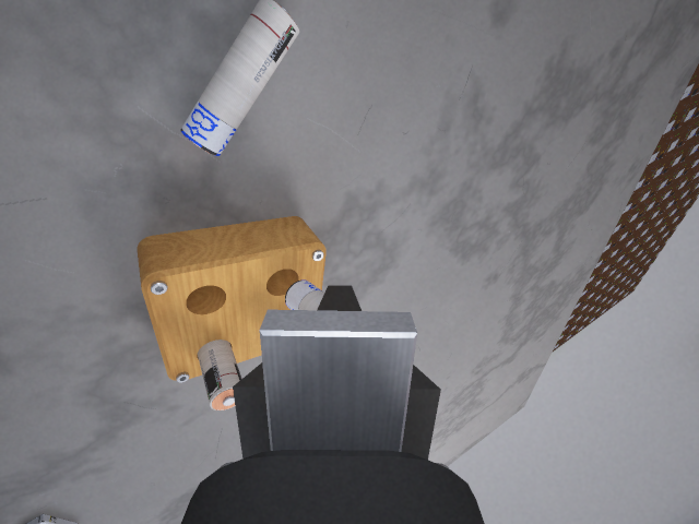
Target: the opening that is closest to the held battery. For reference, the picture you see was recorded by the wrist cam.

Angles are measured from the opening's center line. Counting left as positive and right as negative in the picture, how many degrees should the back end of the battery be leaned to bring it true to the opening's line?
12°
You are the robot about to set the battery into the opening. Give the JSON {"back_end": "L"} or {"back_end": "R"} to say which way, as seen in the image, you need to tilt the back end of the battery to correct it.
{"back_end": "L"}
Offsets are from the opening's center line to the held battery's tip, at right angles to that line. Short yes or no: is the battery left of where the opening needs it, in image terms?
No
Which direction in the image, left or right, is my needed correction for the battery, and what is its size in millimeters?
Left, 3.3 mm
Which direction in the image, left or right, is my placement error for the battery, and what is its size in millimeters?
Right, 3.3 mm
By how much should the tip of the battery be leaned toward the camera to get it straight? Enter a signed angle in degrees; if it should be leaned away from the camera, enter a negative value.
9°
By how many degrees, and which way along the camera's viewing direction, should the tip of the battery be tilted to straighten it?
9° toward the camera
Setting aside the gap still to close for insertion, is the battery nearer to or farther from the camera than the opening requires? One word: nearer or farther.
farther
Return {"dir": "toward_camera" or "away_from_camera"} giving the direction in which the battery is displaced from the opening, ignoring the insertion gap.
{"dir": "away_from_camera"}
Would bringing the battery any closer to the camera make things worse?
No
